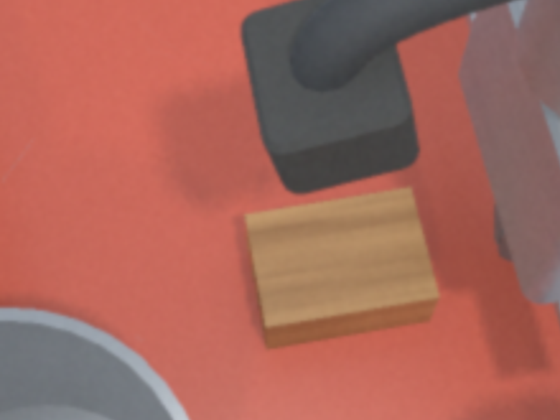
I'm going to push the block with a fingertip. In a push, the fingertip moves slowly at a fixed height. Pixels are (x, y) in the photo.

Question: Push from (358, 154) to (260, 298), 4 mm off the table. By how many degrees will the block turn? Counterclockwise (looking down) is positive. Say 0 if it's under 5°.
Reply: 33
